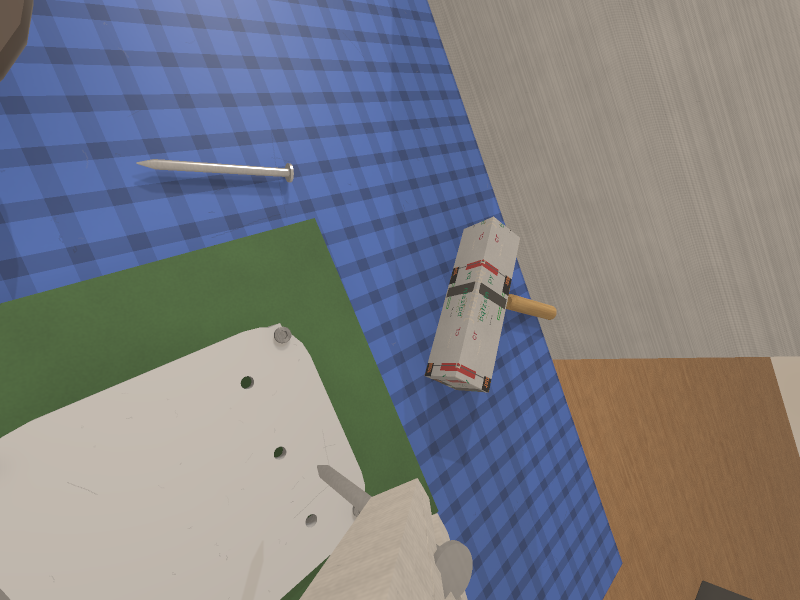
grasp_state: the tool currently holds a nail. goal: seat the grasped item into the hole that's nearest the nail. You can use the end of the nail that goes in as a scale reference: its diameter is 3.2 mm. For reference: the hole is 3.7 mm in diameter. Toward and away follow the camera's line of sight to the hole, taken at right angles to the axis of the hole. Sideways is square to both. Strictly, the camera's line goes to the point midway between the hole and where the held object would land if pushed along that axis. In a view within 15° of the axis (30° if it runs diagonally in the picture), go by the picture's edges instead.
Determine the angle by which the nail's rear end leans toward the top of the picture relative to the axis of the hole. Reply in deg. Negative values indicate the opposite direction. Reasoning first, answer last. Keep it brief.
Leading end at (317, 466)
30 mm back along its center line: (379, 514)
If it were straight, that would be at (382, 503)
The difference has a component of 11.2 px toward the bottom of the picture
At about 6.39 px/mm, that's 11.2 / 6.39 = 1.8 mm
Its rear end leans asin(1.8 / 30) = 3° that way, so its leading end points toward the top of the picture
=> -3
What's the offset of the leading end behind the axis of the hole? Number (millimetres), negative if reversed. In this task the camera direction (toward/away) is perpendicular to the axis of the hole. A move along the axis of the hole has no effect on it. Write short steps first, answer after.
Leading end at (317, 466), hole at (280, 453)
Gap along the axis ≈ 23.9 mm
Pushed straight in, it lands at (286, 448)
Its miss has a component of 2.9 px away from the viewer
Scale that way ≈ 3.19 px/mm
Offset = 2.9 / 3.19 = 0.9 mm
=> 0.9
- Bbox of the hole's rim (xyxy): [273, 446, 286, 459]
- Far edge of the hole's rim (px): (285, 456)
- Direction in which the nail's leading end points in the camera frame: [-0.55, 0.09, 0.83]
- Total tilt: 3 degrees
